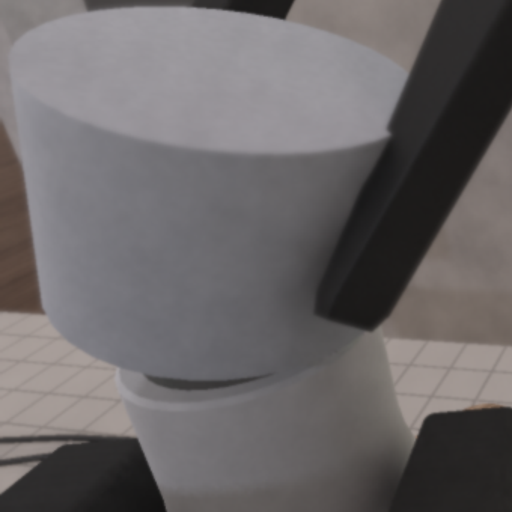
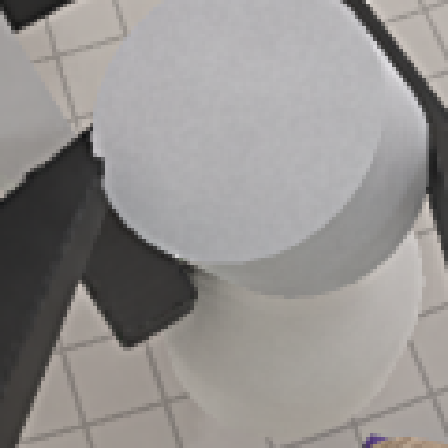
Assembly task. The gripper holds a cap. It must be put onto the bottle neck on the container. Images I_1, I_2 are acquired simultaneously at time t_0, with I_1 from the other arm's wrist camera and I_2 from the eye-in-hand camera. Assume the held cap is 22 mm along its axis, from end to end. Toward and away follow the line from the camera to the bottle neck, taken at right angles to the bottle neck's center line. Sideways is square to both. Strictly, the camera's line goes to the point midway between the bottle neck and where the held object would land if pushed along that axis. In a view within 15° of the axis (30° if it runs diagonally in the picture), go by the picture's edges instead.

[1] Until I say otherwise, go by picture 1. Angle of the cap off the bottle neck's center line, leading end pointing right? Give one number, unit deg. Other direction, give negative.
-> -13.3
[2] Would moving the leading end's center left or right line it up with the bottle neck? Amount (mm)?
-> 0 mm
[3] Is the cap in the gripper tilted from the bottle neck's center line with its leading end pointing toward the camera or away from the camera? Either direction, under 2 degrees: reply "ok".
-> Away
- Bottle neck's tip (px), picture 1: [252, 328]
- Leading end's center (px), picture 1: [235, 272]
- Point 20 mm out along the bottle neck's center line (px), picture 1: [195, 143]
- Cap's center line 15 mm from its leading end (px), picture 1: [239, 137]
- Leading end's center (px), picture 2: [300, 167]
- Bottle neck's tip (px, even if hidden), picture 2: [298, 187]
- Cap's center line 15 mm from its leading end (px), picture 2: [255, 130]
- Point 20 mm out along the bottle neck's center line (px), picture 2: [304, 120]
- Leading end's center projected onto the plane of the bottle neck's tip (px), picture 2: [298, 187]
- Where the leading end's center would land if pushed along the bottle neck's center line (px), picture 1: [252, 328]
